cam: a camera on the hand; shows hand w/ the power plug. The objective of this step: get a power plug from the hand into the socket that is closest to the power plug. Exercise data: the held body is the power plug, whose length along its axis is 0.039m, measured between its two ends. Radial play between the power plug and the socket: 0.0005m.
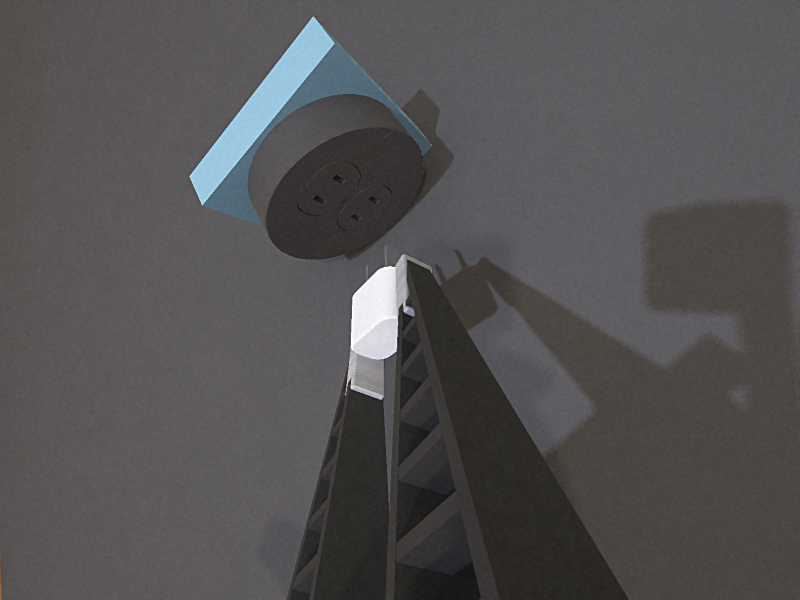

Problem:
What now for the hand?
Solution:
Tilt the power plug's rear end 22° right and 21° away from the camera, pivoting on its tip. Roll it 15° clockwise, as seen from its rear end. Move the power plug 3.6 mm left and 1.3 mm away from the camera. Then guide it straight in.
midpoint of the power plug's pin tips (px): [382, 258]
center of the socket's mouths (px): [329, 190]
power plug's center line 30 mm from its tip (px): [384, 319]
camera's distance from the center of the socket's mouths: 18.6 cm
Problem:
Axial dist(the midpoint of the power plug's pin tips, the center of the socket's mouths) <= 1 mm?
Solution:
no
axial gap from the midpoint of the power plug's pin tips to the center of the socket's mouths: 42.9 mm
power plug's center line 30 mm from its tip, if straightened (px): [421, 319]
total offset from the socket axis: 3.8 mm
